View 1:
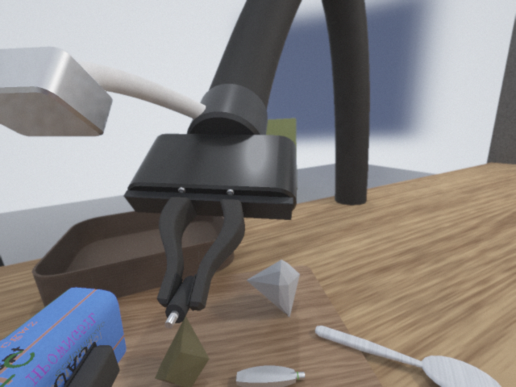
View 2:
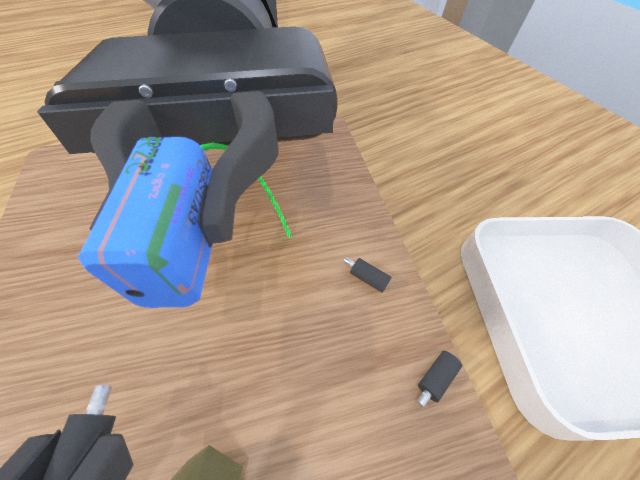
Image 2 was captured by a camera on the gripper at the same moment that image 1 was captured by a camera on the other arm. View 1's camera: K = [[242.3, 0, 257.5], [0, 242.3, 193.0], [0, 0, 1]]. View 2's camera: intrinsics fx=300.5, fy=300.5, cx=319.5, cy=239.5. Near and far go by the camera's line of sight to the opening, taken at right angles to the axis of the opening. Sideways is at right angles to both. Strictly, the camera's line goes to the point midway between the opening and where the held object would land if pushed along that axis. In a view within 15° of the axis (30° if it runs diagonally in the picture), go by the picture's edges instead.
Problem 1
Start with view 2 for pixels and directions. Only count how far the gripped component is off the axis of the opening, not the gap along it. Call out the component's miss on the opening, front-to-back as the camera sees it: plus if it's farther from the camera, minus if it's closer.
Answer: +21.4 mm

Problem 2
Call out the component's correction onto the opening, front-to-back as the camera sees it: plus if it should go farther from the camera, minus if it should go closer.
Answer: -21.4 mm

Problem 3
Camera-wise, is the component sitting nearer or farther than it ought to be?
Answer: farther
